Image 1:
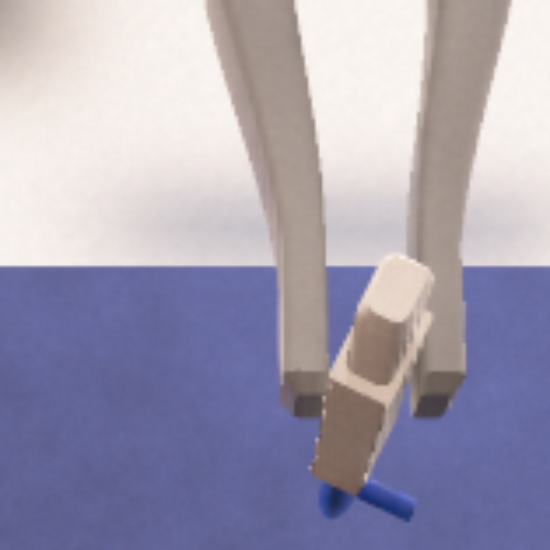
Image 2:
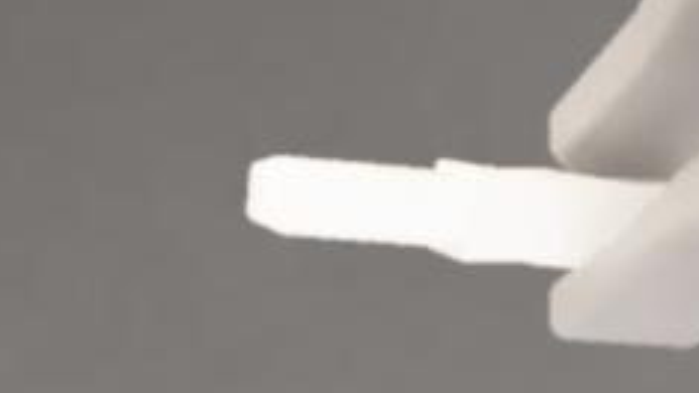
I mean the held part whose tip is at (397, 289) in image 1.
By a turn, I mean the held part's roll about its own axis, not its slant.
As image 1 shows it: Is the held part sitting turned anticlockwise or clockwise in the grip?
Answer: clockwise

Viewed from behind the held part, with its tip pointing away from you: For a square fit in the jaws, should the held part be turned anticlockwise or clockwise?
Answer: clockwise

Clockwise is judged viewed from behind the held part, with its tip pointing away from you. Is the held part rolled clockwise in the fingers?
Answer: no
